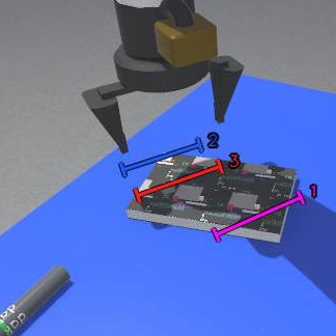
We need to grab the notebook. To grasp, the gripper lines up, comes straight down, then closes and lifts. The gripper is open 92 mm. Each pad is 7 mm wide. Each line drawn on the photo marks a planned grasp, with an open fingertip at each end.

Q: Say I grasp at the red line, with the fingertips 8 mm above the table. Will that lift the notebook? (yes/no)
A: no
